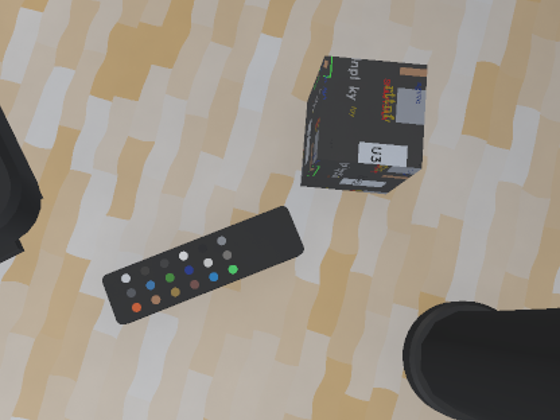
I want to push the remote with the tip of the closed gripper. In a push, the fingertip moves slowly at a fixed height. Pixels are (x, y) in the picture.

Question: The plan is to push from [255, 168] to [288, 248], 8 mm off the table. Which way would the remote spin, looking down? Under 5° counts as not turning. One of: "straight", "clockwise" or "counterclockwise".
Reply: clockwise
